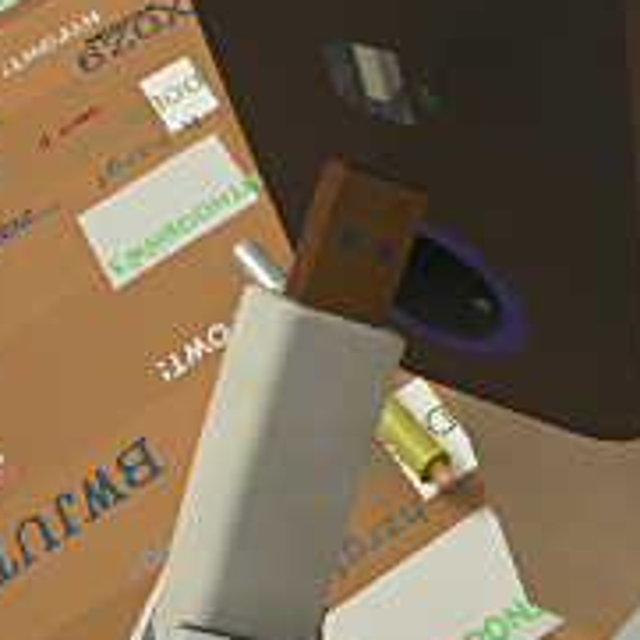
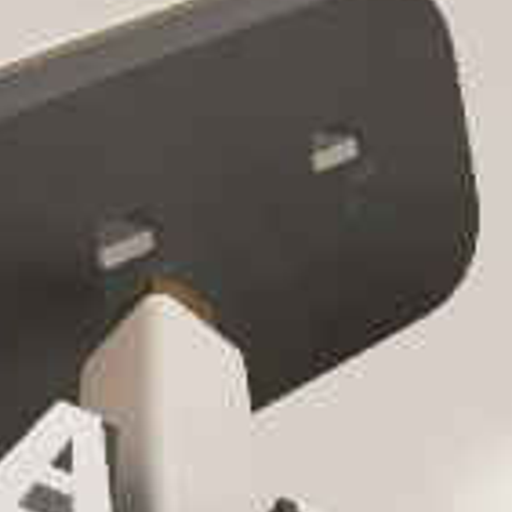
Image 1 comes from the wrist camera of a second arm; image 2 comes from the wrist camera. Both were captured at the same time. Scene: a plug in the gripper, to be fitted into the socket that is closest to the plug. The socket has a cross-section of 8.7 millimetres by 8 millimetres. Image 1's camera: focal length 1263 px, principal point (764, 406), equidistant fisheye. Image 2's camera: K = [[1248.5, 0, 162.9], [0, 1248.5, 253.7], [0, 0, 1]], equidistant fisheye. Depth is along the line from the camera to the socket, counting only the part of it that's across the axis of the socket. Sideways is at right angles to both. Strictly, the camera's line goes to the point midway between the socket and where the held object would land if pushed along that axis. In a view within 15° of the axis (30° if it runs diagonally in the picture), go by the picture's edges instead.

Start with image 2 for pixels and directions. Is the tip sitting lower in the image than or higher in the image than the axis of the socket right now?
Lower
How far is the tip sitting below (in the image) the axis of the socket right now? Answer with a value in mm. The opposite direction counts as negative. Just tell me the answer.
5.1
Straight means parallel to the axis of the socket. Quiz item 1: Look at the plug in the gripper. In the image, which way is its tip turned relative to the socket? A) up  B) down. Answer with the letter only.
A
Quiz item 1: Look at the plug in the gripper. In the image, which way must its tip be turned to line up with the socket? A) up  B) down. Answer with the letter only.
B
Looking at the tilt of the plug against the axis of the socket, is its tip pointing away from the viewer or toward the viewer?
Away
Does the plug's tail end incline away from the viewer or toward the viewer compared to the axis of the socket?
Toward
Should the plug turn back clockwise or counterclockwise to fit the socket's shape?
clockwise
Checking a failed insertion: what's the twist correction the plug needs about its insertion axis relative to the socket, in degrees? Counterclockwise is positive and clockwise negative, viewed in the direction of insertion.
-36°
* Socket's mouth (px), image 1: (366, 79)
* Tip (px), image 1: (372, 173)
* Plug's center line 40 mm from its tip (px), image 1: (236, 616)
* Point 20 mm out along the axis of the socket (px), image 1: (238, 250)
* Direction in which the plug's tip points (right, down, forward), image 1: [0.33, -0.94, -0.04]
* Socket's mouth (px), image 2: (132, 250)
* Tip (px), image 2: (162, 315)
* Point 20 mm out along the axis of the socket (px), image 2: (237, 290)
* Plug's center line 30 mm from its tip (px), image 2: (164, 458)
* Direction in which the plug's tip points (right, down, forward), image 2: [-0.01, -0.35, 0.94]
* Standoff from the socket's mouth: 7.6 mm
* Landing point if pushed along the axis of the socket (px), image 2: (125, 298)
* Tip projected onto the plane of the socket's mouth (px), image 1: (417, 110)
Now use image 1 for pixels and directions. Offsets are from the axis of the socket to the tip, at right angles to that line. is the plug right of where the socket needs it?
yes
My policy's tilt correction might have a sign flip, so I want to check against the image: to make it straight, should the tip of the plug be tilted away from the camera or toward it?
The tip should be tilted away from the camera.
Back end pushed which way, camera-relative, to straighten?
Toward the camera.
